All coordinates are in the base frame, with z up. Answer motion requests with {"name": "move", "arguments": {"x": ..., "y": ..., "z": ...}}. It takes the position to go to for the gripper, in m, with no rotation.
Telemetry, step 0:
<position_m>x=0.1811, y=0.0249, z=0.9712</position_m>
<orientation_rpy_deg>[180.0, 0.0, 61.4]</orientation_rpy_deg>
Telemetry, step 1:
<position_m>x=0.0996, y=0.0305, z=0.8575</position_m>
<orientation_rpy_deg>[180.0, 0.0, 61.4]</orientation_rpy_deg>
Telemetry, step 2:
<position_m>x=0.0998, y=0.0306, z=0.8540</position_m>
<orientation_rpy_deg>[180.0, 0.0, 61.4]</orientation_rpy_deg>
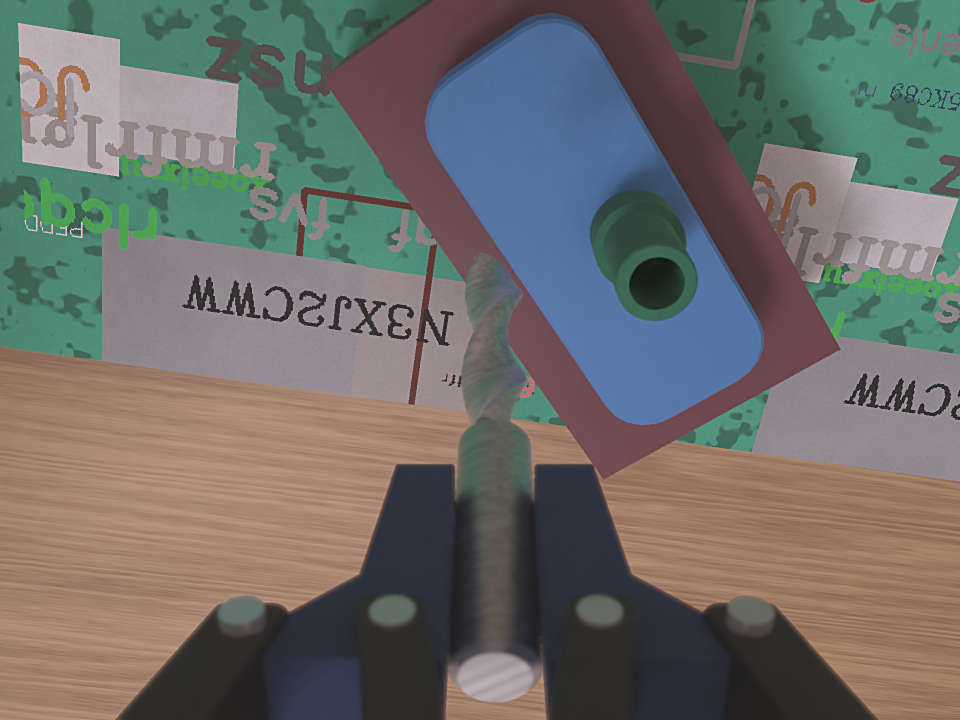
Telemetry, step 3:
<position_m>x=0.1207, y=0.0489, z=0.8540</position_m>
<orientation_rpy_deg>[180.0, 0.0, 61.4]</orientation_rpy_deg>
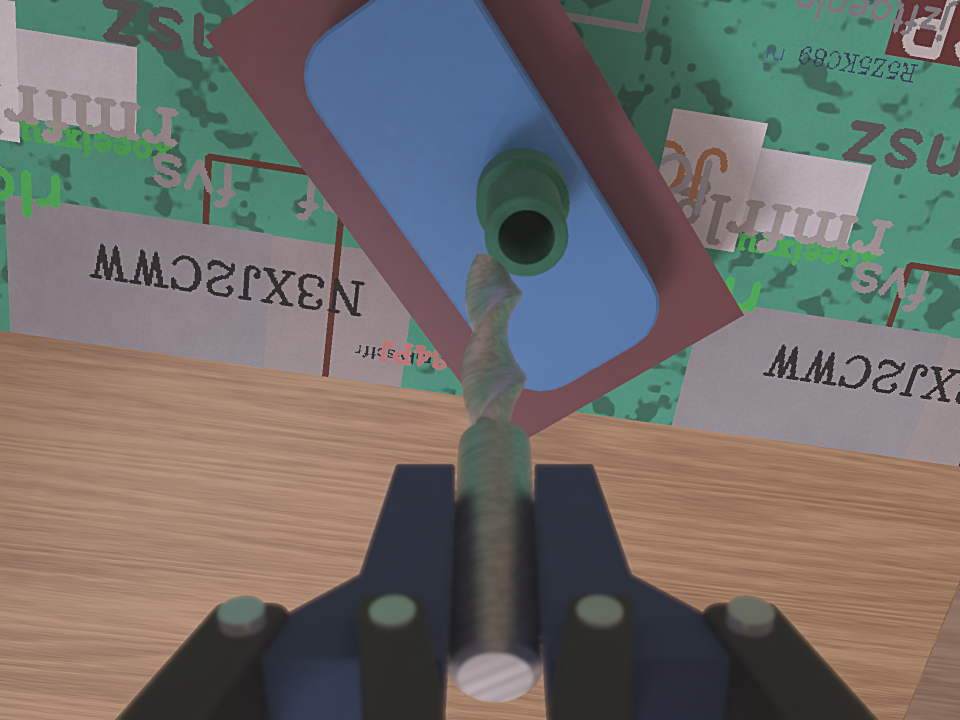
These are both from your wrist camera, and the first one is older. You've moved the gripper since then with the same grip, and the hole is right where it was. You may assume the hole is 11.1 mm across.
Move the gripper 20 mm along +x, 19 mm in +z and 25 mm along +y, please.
{"name": "move", "arguments": {"x": 0.1407, "y": 0.0739, "z": 0.8730}}

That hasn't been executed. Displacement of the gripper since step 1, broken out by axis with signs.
x=0.0211, y=0.0184, z=-0.0035
